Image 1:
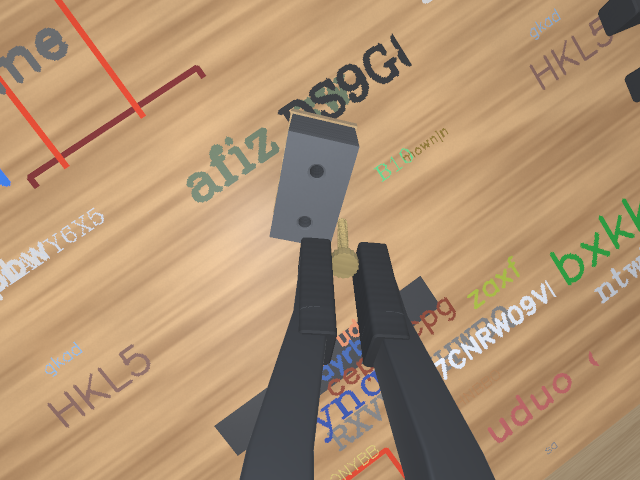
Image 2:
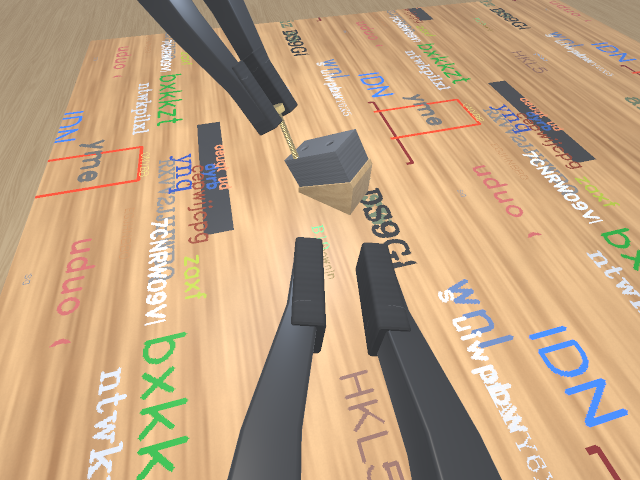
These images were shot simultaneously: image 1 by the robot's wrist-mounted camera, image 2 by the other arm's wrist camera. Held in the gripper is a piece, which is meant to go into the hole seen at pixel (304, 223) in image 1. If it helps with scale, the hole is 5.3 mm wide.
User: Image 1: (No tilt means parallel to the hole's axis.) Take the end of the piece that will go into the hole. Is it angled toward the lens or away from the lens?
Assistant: Away from the lens
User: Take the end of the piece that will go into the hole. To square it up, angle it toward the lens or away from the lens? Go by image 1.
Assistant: Toward the lens
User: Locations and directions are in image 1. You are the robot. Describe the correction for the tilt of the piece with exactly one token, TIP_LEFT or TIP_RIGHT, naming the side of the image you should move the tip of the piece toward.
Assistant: TIP_LEFT
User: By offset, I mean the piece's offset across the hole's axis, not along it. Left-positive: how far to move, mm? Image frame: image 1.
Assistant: 15.1 mm
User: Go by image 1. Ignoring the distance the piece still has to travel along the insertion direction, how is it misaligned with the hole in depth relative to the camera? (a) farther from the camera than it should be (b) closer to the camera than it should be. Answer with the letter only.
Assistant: b
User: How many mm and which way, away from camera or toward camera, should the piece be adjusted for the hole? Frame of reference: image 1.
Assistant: 1.1 mm away from the camera.
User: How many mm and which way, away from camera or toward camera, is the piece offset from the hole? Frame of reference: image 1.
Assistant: 1.1 mm toward the camera.
